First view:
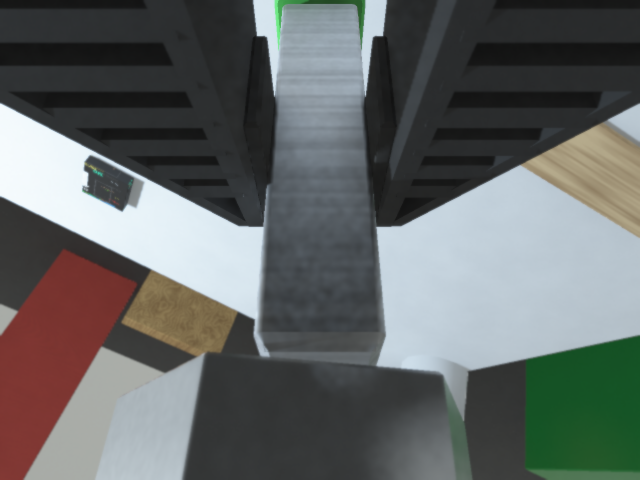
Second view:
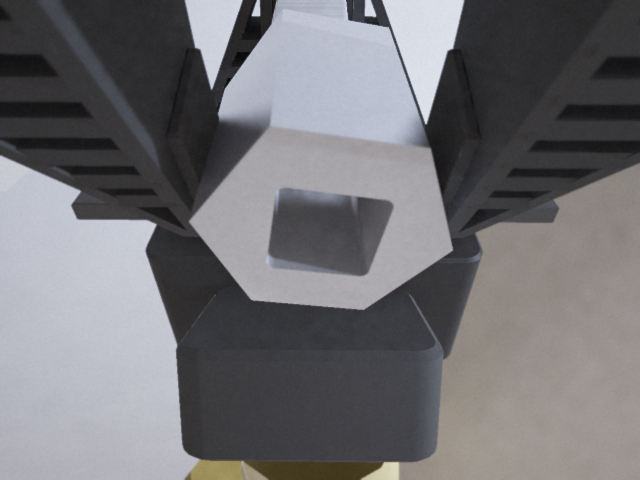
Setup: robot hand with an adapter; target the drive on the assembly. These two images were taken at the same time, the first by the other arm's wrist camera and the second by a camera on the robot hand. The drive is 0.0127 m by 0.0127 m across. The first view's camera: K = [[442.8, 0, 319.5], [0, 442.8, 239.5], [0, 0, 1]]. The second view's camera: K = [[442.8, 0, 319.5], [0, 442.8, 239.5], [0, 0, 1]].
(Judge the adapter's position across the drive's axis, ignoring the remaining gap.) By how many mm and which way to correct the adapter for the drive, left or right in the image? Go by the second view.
2.0 mm left
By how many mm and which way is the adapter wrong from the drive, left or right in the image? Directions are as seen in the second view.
2.0 mm right
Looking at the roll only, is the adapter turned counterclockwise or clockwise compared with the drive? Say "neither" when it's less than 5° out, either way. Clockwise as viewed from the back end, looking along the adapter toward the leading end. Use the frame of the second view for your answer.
Clockwise
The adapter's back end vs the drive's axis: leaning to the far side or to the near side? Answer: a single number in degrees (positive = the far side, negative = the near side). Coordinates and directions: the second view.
0
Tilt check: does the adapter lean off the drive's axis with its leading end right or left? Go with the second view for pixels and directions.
Left
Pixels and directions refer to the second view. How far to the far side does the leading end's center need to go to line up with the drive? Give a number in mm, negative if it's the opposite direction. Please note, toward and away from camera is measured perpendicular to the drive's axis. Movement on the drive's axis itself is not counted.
-4.1
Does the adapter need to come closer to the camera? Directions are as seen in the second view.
Yes.
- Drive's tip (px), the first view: (319, 368)
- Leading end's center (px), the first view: (299, 408)
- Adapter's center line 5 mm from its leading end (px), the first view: (296, 469)
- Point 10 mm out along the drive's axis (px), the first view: (319, 476)
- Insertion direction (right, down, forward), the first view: [0.00, -0.83, 0.56]
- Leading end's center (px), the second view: (320, 102)
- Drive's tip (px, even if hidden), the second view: (309, 65)
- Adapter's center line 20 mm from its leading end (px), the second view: (323, 175)
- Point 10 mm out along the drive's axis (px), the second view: (308, 94)
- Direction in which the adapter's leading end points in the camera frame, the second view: [-0.02, -0.71, 0.70]
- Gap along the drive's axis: 4.9 mm
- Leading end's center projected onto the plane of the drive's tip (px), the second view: (320, 88)
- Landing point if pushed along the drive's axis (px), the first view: (301, 355)
